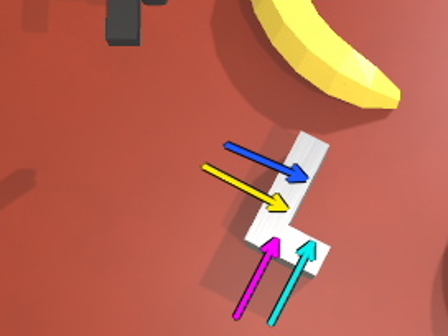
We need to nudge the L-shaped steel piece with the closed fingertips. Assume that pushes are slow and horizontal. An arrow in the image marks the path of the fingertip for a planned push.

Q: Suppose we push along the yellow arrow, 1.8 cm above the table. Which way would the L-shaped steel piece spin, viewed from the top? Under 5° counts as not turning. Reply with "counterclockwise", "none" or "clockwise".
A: none
